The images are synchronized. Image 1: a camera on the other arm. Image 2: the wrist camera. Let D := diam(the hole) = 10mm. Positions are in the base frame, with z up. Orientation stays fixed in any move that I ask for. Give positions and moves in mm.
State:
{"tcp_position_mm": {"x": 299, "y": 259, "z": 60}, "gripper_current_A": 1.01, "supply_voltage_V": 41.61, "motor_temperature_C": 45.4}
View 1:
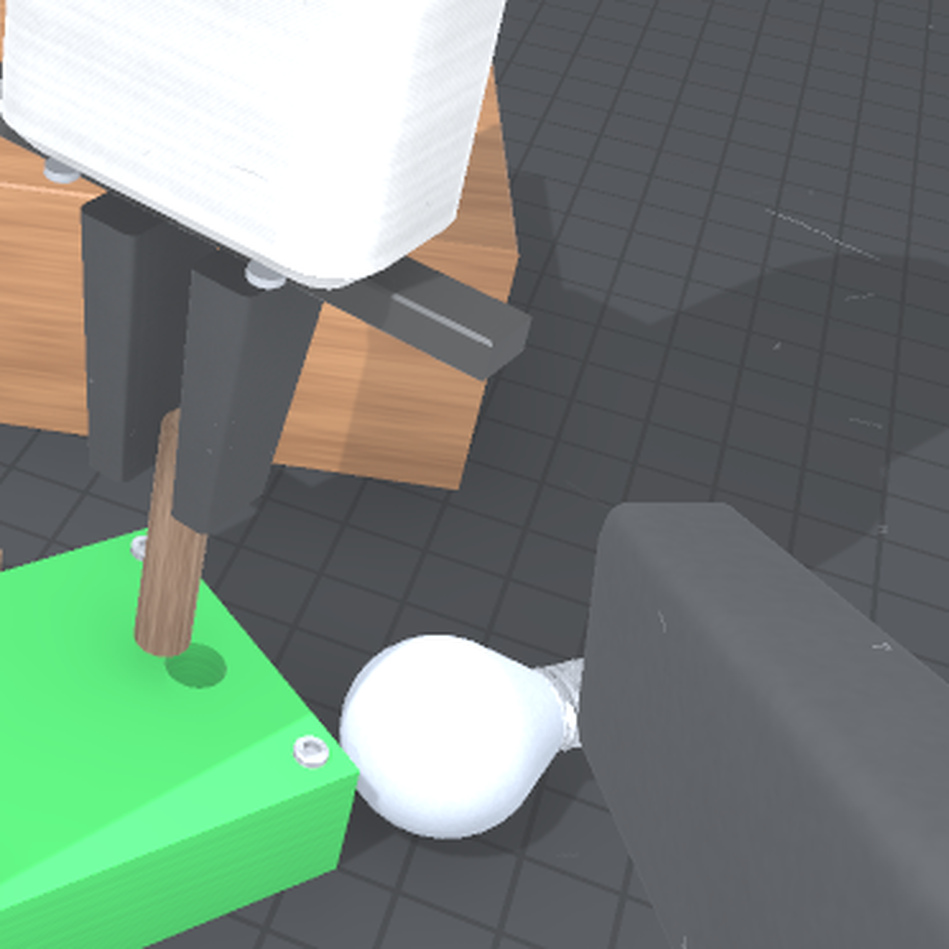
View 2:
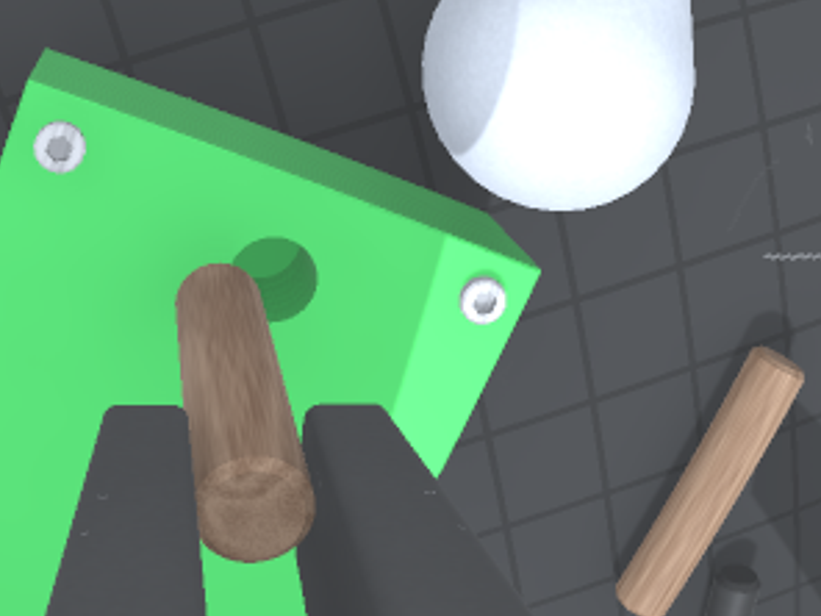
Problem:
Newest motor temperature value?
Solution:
45.4 C

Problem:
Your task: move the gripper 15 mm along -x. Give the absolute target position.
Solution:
{"x": 284, "y": 259, "z": 60}

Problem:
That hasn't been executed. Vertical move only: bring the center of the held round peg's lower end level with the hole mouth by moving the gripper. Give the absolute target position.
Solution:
{"x": 299, "y": 259, "z": 58}
